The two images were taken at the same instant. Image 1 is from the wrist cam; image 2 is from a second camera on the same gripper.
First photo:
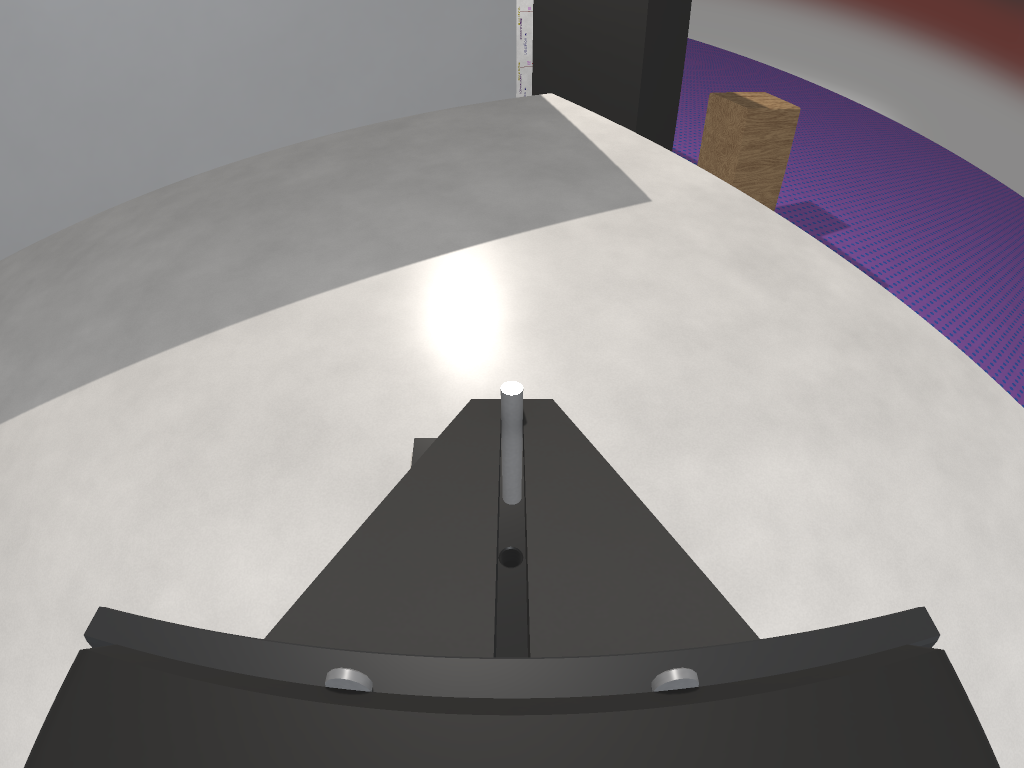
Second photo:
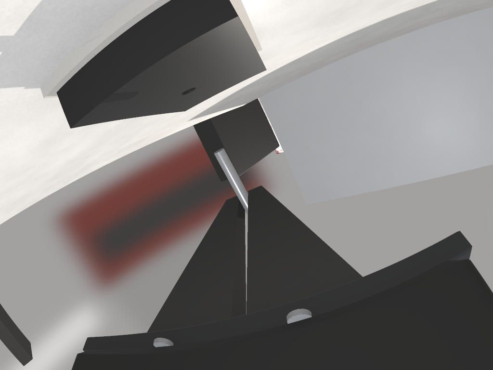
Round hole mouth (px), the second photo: [188, 91]
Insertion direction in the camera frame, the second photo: [-0.43, -0.88, -0.22]
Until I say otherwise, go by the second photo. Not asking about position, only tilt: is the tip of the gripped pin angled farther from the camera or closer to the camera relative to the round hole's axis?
Closer
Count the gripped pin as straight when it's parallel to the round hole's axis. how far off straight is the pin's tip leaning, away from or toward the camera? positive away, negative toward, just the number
-7.1°
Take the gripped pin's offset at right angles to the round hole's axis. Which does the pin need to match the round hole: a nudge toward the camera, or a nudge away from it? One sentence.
It needs a nudge toward the camera.
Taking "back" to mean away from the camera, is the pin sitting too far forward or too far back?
too far back
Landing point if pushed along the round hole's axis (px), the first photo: [512, 547]
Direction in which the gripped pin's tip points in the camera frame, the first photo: [0.00, 0.78, 0.62]
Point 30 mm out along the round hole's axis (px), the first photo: [510, 500]
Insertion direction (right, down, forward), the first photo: [0.00, 0.70, 0.72]
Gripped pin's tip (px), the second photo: [218, 150]
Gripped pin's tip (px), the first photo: [512, 497]
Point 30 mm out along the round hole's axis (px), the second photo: [222, 160]
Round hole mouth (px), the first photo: [511, 557]
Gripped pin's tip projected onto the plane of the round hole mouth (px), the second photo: [190, 92]
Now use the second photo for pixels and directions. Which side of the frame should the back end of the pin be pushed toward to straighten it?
Left
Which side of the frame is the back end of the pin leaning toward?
Right
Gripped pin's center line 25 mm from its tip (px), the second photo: [246, 202]
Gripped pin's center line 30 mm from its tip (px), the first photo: [511, 400]
